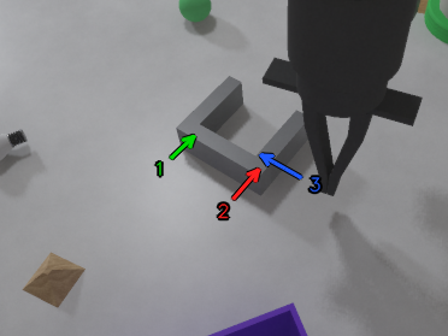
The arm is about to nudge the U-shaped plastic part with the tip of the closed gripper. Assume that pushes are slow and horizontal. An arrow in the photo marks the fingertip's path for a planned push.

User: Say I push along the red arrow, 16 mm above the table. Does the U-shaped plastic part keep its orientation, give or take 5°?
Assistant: No.
